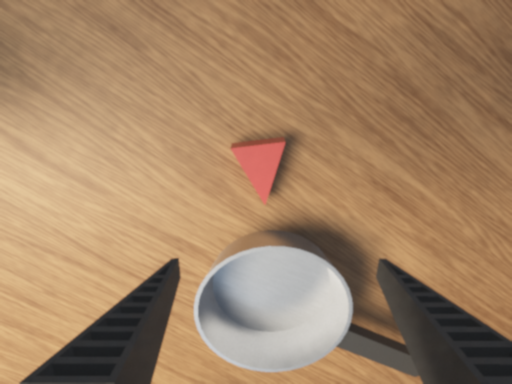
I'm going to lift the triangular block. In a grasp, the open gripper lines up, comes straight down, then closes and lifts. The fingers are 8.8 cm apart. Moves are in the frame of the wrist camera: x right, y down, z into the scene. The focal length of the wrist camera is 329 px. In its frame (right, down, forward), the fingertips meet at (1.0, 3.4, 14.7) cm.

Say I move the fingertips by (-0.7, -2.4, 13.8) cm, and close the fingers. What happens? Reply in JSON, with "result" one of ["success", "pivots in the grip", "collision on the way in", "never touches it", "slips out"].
{"result": "success"}

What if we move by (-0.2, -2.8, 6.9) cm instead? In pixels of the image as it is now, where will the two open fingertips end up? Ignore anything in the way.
(200, 201) and (335, 201)

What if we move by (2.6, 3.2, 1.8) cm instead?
(239, 324) and (415, 324)
